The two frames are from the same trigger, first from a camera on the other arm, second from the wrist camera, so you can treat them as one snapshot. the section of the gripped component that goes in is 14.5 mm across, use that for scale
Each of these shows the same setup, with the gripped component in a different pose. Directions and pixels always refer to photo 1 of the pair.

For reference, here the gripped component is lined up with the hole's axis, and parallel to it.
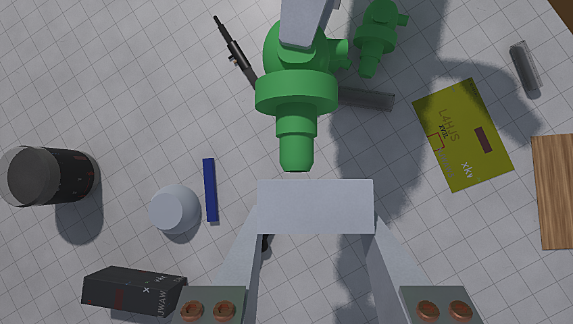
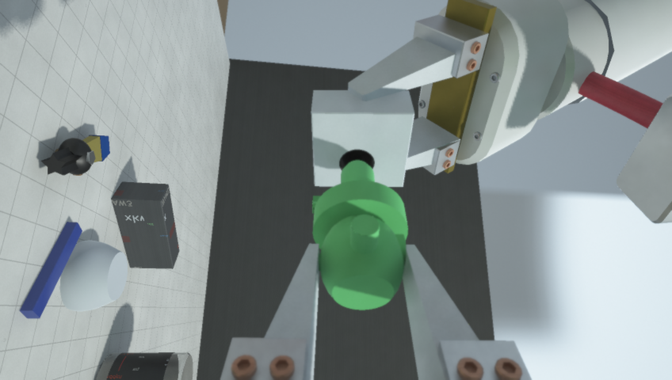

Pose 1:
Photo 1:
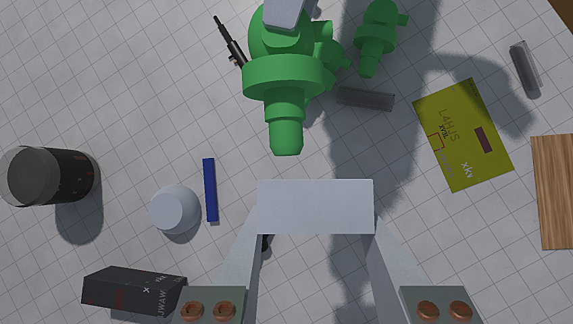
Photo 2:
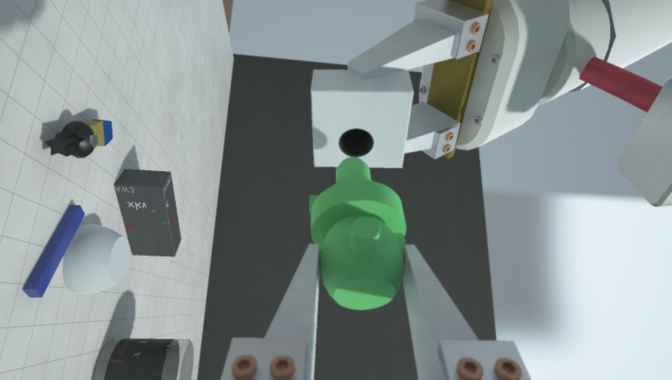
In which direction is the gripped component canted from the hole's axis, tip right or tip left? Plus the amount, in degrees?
right, 3°
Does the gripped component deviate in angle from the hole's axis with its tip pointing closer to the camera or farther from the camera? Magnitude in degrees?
farther, 3°
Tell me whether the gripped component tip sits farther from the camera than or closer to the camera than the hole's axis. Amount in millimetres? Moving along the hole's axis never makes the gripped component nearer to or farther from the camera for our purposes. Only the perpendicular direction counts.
farther, 1.8 mm
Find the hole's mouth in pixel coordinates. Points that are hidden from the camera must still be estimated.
(296, 182)
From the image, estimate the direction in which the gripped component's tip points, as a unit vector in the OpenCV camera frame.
[0.05, 1.00, -0.05]

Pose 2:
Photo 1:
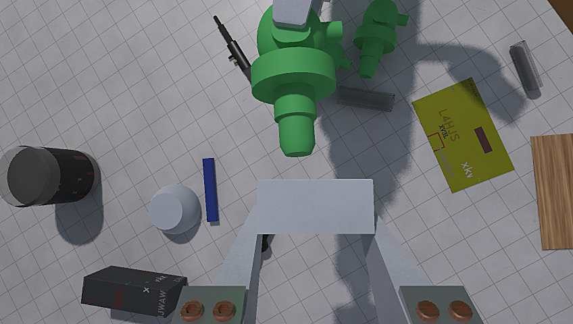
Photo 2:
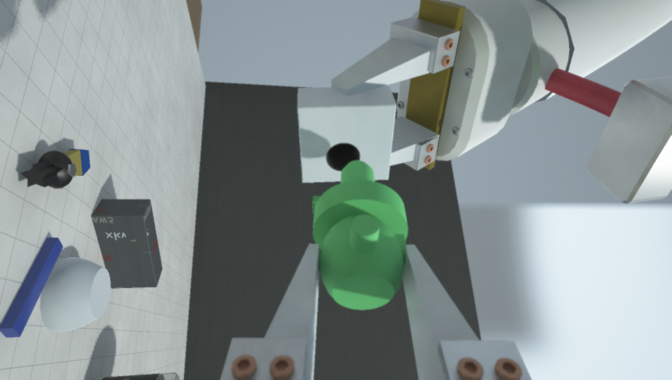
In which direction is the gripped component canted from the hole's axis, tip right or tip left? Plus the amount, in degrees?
right, 3°
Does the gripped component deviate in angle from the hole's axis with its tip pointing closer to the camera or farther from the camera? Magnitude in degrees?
closer, 4°
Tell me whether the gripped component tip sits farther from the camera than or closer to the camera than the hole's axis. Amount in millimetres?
closer, 5.3 mm
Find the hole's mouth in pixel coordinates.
(296, 182)
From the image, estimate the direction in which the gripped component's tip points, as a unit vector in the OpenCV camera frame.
[0.06, 0.98, -0.18]

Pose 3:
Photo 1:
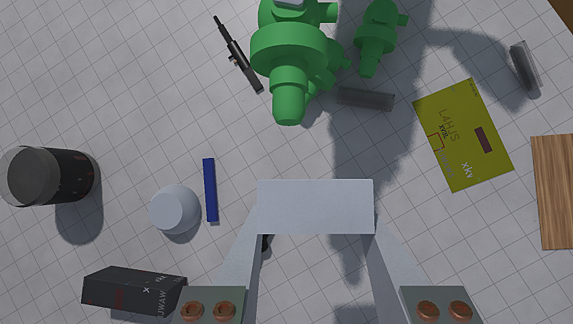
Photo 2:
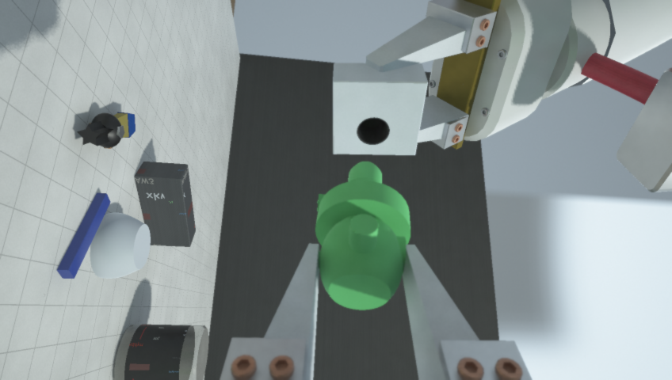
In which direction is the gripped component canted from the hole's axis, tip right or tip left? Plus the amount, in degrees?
0°
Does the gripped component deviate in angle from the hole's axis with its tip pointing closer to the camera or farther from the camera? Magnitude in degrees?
closer, 4°
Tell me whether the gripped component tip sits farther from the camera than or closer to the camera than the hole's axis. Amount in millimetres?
farther, 4.3 mm
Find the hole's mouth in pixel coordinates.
(296, 182)
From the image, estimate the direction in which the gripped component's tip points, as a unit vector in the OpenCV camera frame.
[0.00, 0.99, -0.17]

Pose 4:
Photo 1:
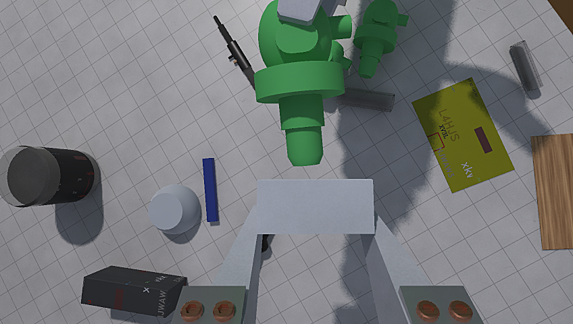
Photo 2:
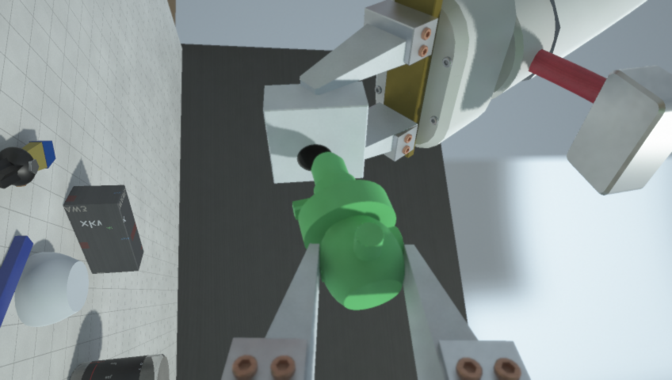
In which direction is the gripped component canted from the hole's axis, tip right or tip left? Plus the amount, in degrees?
right, 5°
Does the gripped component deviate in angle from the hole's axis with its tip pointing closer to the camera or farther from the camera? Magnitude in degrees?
farther, 10°
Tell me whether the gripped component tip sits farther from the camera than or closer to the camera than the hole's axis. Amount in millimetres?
closer, 4.2 mm
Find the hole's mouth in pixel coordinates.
(296, 182)
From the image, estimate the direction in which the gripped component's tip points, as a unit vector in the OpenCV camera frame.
[0.09, 0.99, 0.07]

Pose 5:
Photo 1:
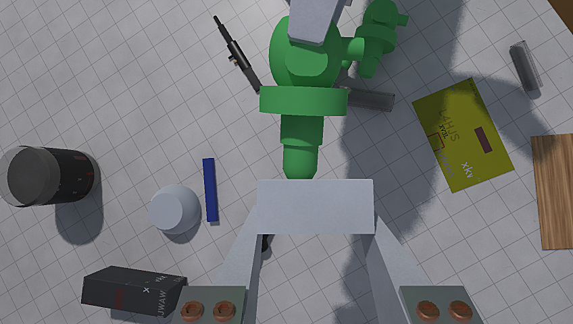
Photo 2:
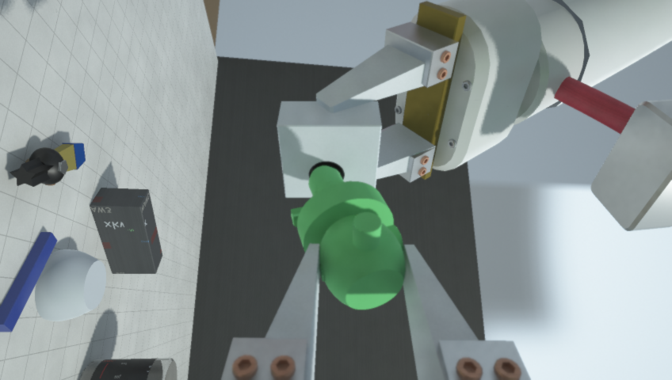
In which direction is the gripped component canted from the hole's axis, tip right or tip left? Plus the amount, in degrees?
left, 3°
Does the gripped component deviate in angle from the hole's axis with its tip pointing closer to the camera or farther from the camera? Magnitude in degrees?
farther, 17°
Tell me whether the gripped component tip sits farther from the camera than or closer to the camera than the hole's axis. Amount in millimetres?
farther, 1.9 mm
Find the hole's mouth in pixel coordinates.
(296, 182)
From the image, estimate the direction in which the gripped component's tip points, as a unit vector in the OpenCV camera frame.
[-0.04, 0.98, 0.19]
